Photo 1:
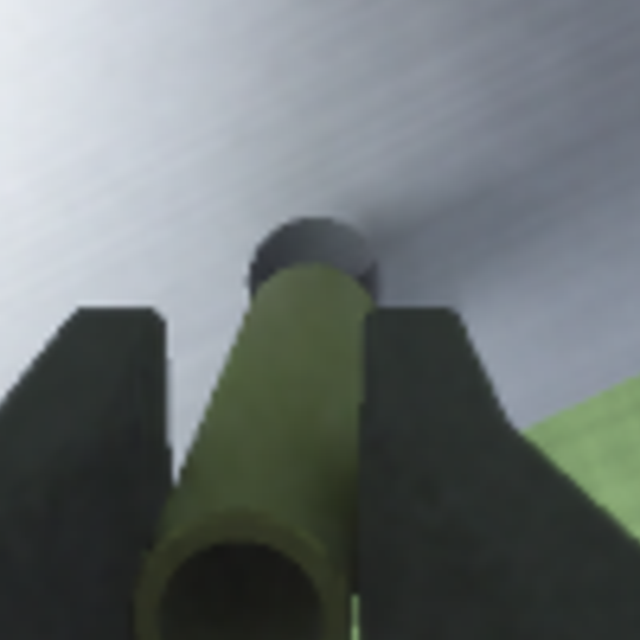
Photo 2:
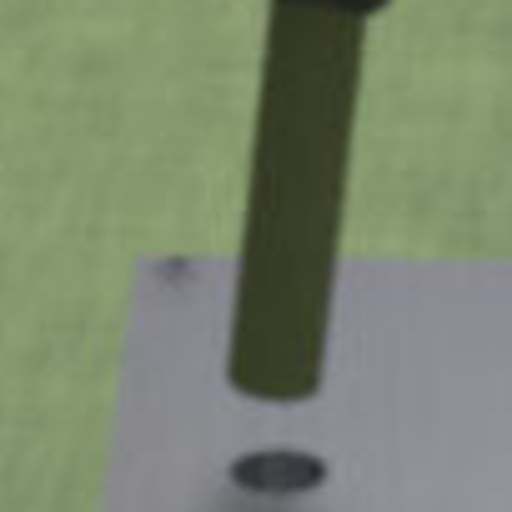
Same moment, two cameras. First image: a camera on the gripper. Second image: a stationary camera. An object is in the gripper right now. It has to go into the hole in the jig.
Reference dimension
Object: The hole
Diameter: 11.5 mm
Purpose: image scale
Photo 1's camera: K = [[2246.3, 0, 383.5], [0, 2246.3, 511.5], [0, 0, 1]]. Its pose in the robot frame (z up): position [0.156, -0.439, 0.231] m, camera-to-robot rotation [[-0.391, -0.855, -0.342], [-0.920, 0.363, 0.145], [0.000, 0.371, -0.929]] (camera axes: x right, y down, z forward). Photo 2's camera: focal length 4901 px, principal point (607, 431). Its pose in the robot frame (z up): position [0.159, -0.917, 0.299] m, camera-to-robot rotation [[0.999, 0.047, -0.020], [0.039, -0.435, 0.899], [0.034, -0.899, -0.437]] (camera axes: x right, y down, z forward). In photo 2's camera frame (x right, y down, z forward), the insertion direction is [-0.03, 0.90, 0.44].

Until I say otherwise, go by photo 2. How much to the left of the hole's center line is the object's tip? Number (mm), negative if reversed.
+1
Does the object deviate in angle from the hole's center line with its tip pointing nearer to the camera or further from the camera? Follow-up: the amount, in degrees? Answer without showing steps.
Further, 2 degrees
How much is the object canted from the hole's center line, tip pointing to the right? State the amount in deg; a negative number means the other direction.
-6
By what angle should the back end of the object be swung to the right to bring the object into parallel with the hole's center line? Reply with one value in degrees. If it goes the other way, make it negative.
-6
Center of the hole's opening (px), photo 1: (315, 283)
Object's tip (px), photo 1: (312, 332)
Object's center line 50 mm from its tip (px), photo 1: (271, 494)
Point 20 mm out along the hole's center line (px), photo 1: (308, 355)
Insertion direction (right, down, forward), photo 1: [0.00, -0.37, 0.93]
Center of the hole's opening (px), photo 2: (279, 471)
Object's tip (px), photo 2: (273, 380)
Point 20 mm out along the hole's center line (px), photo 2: (279, 313)
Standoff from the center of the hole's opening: 11 mm
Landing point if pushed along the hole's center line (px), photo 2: (273, 470)
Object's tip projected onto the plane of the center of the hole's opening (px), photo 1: (316, 292)
